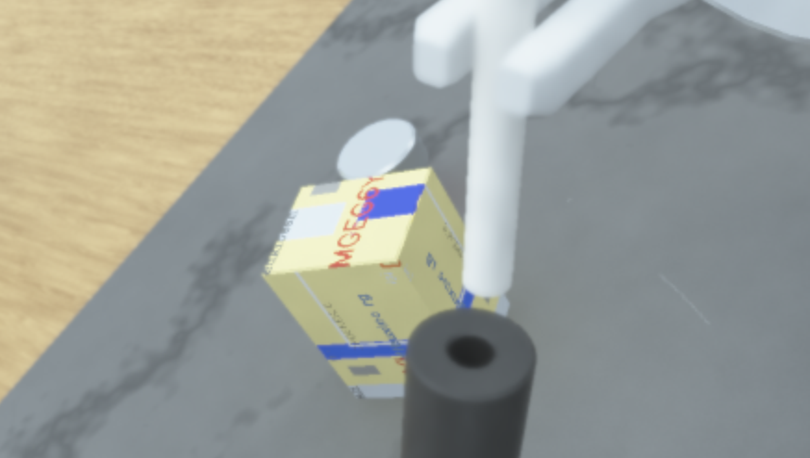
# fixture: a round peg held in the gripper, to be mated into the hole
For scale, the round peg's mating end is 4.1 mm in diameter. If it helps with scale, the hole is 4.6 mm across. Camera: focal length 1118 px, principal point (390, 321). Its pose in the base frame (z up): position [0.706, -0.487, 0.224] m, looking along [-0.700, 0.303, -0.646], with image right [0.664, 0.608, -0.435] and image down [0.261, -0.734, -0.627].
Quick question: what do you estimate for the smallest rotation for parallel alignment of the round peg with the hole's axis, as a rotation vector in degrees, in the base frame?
[-1, 2, -1]
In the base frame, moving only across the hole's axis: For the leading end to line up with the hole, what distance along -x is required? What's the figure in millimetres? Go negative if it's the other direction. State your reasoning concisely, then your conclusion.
Move right ≈ -0.7 mm, along [0.74, 0.50, -0.45]
Move farther from the camera ≈ 4.0 mm, along [-0.59, 0.80, -0.09]
x: -0.7 × 0.74 + 4.0 × -0.59 = -2.9 mm
So: 2.9
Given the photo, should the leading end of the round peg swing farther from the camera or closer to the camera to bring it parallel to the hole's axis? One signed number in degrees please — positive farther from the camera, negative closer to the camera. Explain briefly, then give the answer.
Leading end at (487, 280)
20 mm back along its center line: (501, 76)
If it were straight, that would be at (510, 79)
The difference has a component of 2.0 px farther from the camera
At about 7.29 px/mm, that's 2.0 / 7.29 = 0.3 mm
Its tail end leans asin(0.3 / 20) = 1° that way, so its leading end points closer to the camera
So: 1
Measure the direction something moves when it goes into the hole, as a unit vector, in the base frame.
[-0.32, -0.33, -0.89]
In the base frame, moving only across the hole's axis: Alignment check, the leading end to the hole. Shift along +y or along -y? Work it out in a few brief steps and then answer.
Move right ≈ -0.7 mm, along [0.74, 0.50, -0.45]
Move farther from the camera ≈ 4.0 mm, along [-0.59, 0.80, -0.09]
y: -0.7 × 0.5 + 4.0 × 0.8 = 2.8 mm
So: +y
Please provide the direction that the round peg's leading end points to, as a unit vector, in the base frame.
[-0.28, -0.32, -0.90]
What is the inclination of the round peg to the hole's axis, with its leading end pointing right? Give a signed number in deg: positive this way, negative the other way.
2
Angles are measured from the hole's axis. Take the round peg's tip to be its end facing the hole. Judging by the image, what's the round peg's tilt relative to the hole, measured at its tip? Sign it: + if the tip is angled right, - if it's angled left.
2°
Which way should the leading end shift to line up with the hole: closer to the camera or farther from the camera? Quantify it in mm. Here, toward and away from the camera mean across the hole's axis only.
4.0 mm farther
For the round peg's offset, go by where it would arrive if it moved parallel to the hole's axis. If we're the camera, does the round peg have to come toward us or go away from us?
away from us
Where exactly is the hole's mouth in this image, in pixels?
(471, 349)
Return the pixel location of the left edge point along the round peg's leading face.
(463, 278)
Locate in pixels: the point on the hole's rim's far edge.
(473, 333)
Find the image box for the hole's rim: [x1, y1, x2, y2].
[448, 333, 495, 366]
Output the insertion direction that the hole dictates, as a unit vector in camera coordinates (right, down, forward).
[-0.03, 0.72, 0.70]
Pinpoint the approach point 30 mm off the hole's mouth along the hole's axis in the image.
(501, 80)
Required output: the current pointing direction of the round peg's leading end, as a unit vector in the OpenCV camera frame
[0.01, 0.73, 0.68]
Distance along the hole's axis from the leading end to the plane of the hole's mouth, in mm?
12.6 mm
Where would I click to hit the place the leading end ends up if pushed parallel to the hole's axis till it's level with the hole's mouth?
(475, 380)
